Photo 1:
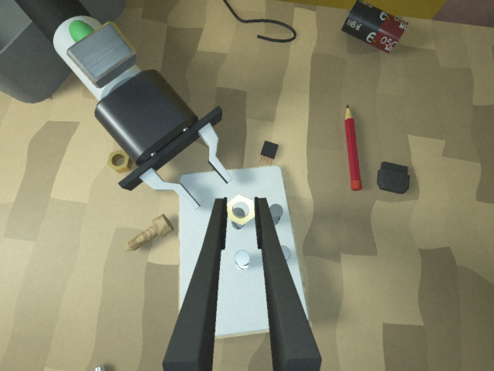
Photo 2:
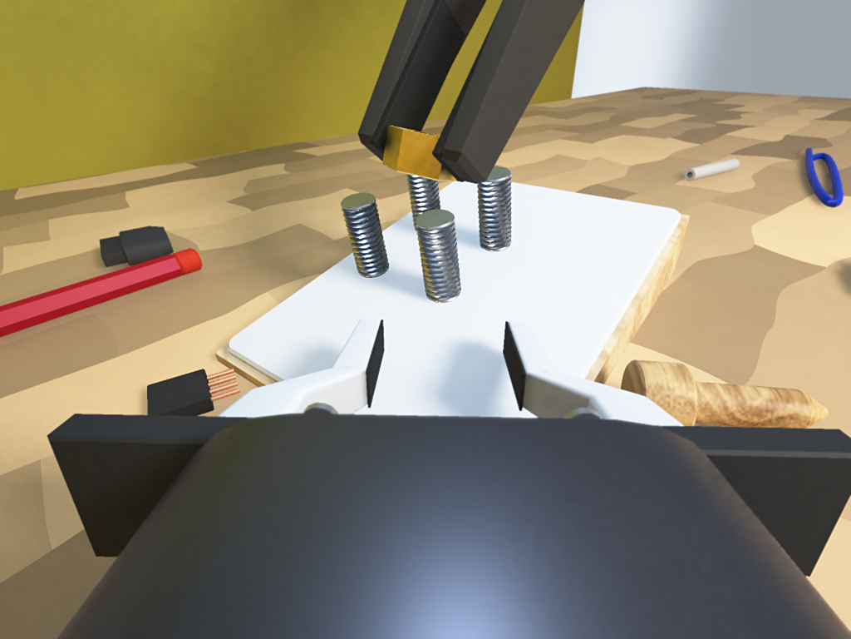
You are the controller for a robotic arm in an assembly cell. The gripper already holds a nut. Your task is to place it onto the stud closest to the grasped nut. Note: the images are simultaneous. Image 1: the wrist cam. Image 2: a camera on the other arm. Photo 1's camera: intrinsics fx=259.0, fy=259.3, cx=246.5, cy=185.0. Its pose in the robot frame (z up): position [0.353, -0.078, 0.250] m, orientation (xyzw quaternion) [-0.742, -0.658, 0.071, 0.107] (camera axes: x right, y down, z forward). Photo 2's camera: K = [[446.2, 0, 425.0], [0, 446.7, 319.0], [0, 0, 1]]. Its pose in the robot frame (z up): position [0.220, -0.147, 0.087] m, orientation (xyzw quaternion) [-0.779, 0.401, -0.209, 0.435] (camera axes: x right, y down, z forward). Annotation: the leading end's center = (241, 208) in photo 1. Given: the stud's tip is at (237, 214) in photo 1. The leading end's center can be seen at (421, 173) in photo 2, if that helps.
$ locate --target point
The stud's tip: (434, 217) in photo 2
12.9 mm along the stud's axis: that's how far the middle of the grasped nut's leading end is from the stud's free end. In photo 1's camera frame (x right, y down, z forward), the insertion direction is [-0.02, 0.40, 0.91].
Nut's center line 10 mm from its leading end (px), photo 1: (240, 209)
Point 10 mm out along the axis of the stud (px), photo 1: (237, 210)
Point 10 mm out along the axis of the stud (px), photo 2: (430, 185)
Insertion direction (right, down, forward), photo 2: [0.12, 0.76, 0.63]
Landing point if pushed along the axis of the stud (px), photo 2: (426, 216)
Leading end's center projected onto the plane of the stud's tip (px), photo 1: (241, 213)
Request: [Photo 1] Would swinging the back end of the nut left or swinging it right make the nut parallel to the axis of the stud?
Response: Right
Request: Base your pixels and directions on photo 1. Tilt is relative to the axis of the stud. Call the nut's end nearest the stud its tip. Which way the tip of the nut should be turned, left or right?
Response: It should be turned to the left.
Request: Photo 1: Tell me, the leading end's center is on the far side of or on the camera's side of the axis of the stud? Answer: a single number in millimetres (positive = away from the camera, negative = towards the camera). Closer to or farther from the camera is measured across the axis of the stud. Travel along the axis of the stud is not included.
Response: 0
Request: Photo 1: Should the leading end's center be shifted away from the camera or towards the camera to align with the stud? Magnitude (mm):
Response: 0 mm
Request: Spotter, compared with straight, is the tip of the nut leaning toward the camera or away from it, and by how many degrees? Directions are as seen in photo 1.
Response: Away from the camera, 24°
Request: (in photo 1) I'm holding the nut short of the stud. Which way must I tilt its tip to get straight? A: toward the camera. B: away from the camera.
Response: A
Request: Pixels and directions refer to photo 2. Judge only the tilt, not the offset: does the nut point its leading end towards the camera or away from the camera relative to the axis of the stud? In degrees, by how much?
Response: Towards, 16°
